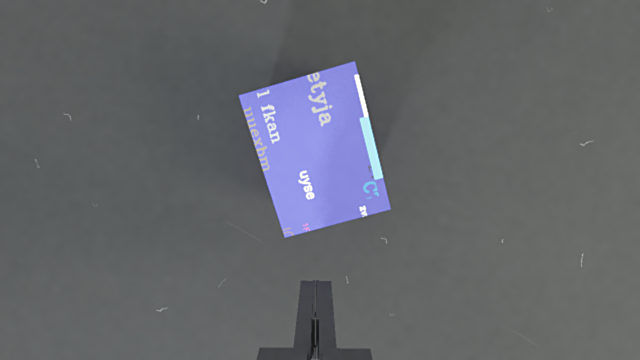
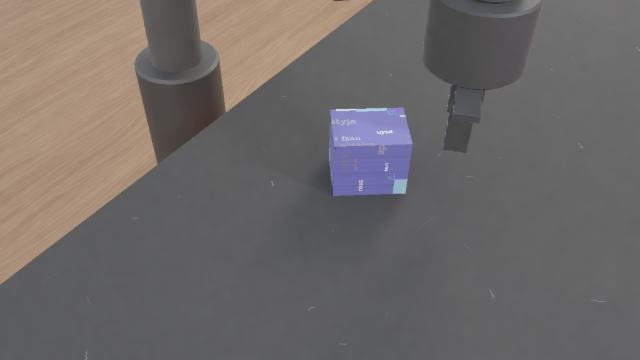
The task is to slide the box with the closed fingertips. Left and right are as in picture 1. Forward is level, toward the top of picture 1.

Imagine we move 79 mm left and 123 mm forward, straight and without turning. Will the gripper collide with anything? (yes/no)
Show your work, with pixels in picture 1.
Path of the gripper's tip: (315, 296) to (124, 30)
Height above the table: 49 mm to 49 mm
After 31 mm, a finger hits the box at (284, 236).
Answer: yes

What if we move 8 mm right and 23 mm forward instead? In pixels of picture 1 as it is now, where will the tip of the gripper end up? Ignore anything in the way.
(332, 254)

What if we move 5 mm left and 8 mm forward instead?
(306, 281)
